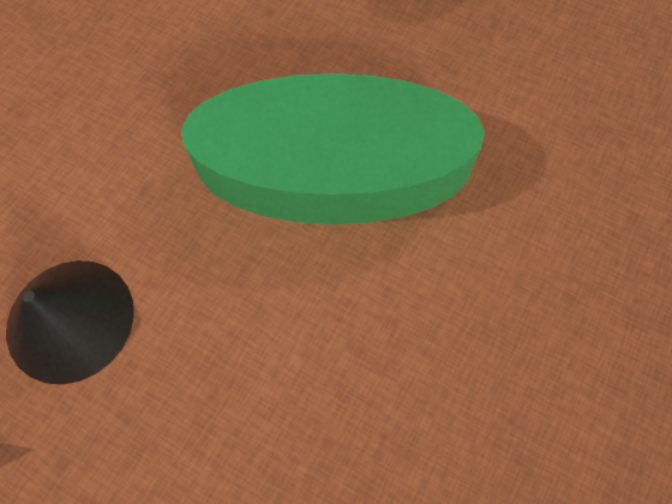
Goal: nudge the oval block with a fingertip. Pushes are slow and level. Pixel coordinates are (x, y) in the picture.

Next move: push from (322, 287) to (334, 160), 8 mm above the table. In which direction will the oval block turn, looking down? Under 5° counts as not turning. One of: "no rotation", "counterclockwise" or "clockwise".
no rotation

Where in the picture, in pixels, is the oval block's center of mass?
(333, 149)

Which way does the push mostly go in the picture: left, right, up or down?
up
